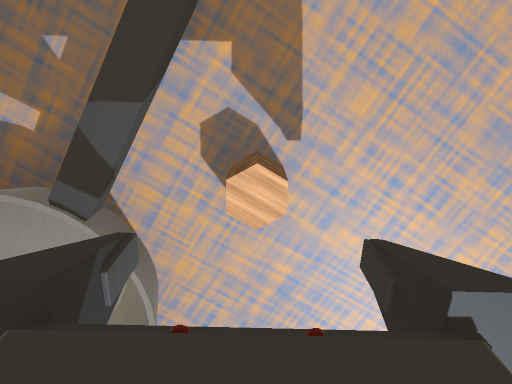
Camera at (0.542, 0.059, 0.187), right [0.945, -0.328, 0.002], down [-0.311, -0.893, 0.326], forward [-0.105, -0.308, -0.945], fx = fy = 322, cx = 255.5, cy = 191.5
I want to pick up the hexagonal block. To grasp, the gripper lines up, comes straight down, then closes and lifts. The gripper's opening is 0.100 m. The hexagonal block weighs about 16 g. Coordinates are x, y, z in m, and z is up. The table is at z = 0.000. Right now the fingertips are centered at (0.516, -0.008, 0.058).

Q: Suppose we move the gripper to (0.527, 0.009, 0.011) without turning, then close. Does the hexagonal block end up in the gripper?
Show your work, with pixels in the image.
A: Open fingertips: (171, 174) and (346, 180)
Their height above the table: 0.011 m
Way in: clear.
The fingers overlap it by 0.019 m from their tips.
Width at the pads: 0.031 m
Once gripped, the pads press on it head-on.
Weight: about 16 g
Center of mass: (256, 188), 0.006 m horizontally from the middle of where it's gripped
The pads can hold that.
Answer: Yes

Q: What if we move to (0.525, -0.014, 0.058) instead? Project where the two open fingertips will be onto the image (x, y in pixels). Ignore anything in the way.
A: (160, 251) and (382, 257)

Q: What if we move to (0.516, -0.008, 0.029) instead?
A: (157, 220) and (344, 225)

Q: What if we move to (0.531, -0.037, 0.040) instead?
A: (200, 267) and (390, 272)
